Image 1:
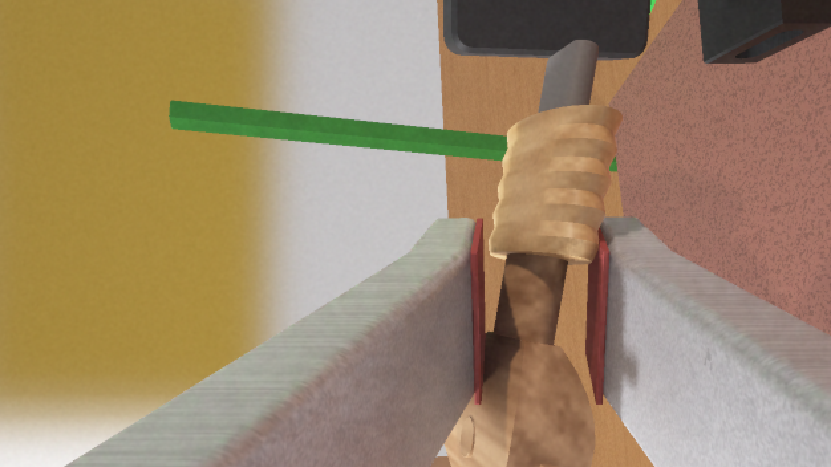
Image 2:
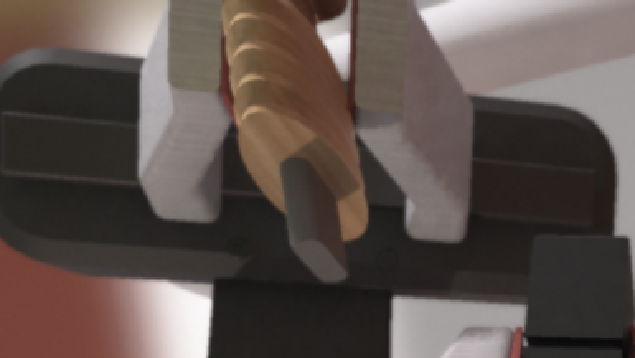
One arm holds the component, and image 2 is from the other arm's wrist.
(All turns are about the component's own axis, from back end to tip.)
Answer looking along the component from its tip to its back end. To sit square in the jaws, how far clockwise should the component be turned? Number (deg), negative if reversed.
20.2
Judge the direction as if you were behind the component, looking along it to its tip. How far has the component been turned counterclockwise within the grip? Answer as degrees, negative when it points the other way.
-20.2
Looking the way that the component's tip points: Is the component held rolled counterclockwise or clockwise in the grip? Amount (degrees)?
clockwise, 20.2°
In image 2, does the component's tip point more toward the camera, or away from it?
toward
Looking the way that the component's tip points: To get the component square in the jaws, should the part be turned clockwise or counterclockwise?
counterclockwise
